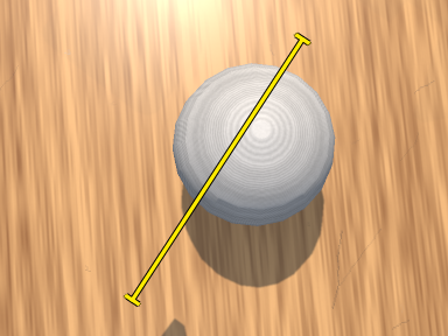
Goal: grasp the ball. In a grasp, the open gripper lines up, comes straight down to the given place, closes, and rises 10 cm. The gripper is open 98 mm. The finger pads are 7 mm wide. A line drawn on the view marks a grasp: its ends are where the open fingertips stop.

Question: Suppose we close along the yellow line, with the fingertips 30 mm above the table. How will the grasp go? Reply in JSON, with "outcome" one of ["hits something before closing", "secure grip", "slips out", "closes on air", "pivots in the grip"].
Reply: {"outcome": "secure grip"}
